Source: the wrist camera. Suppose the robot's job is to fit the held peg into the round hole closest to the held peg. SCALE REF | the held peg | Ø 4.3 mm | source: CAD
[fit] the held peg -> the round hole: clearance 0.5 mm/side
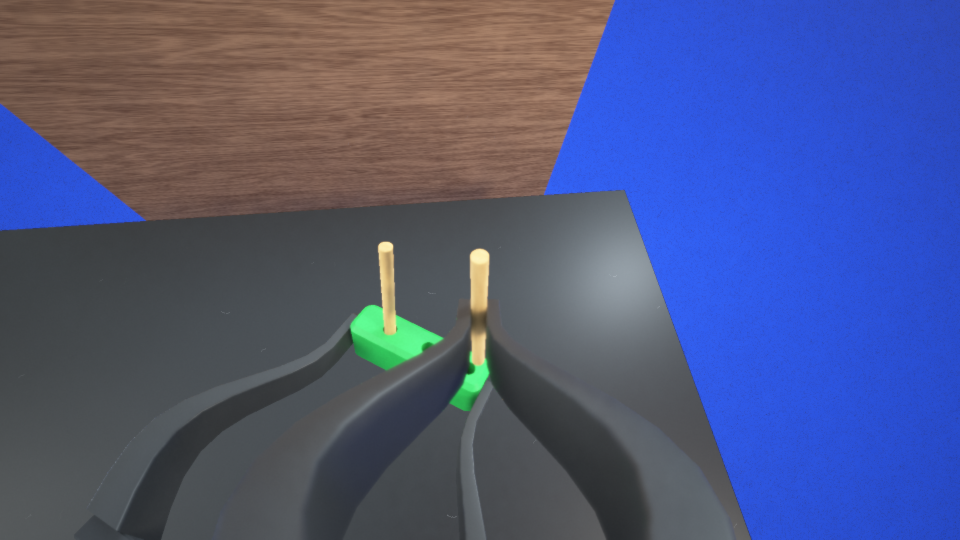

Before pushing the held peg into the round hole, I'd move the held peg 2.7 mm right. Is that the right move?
No. That move goes the wrong way. Swing the held peg's rear end 6° right and 8° away from the camera, pivoting on its tip. Move the held peg 2.7 mm left. Then guide it straight in.
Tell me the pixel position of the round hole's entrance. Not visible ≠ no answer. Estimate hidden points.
(468, 368)
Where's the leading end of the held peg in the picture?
(478, 359)
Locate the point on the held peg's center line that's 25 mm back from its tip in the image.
(478, 326)
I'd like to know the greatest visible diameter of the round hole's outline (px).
15
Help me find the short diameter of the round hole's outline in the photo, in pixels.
13
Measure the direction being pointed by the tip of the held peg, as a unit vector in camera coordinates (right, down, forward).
[-0.01, 0.58, 0.81]
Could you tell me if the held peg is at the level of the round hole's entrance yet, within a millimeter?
No
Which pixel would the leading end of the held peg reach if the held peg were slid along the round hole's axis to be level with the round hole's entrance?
(475, 370)
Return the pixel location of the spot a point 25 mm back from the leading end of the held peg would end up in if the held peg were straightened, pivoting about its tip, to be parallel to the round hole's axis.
(489, 318)
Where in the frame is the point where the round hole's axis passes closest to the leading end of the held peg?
(471, 356)
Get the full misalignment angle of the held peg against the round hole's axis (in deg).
10
